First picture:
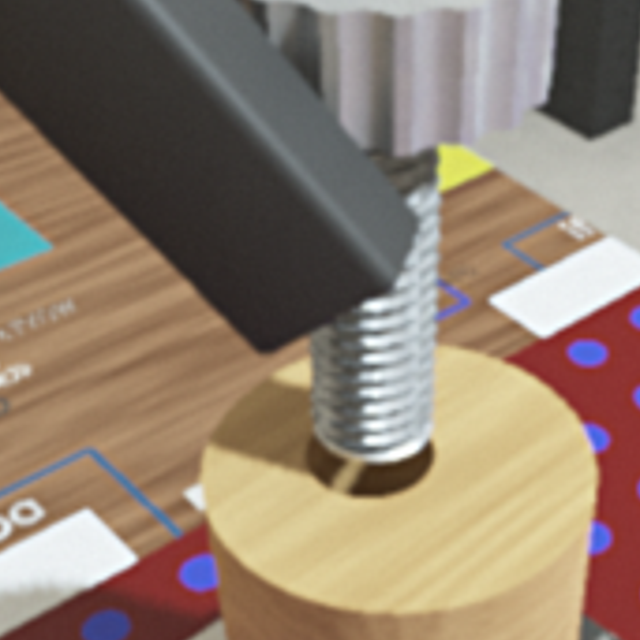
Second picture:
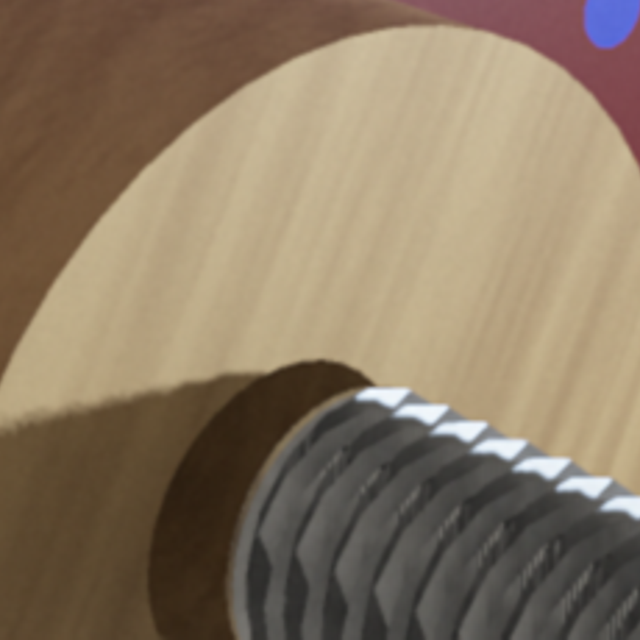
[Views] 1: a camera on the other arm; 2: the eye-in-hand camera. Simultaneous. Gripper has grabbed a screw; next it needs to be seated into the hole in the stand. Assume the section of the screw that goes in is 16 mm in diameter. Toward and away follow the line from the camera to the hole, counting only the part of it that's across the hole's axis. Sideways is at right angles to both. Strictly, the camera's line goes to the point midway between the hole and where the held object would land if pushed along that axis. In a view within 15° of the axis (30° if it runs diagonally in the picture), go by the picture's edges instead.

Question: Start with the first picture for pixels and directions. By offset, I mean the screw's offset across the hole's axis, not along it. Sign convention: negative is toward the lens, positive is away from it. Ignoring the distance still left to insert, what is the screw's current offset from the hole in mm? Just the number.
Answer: 0.9
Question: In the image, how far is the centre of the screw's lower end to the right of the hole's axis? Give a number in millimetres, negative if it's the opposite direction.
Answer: 0.5
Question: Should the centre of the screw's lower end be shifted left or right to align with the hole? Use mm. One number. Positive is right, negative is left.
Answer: -0.5
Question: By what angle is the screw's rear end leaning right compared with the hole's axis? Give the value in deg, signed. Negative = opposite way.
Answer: 1
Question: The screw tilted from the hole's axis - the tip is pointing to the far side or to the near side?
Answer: near side
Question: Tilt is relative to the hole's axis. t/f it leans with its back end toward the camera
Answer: false
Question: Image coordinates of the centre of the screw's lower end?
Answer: [373, 425]
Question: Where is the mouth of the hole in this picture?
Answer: [370, 453]
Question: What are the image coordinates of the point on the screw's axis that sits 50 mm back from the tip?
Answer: [370, 63]
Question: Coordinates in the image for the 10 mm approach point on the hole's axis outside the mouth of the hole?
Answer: [368, 396]
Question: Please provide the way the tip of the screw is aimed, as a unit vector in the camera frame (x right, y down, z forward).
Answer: [-0.08, 0.73, 0.68]
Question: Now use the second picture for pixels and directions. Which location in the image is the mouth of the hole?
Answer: [279, 522]
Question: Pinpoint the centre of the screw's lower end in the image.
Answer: [338, 535]
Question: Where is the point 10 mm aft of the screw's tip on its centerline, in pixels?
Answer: [487, 612]
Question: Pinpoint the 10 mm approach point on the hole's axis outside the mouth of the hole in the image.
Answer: [419, 605]
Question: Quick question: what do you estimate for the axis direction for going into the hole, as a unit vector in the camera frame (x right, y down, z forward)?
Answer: [-0.63, -0.18, 0.75]
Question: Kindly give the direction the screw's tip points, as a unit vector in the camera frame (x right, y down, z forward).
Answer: [-0.64, -0.14, 0.76]
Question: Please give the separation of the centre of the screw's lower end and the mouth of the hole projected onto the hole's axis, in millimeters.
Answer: 4.1 mm
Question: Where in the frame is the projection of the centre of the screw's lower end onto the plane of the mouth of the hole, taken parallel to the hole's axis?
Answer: [282, 502]
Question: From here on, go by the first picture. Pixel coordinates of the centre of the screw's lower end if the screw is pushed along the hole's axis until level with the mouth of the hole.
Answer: [374, 448]
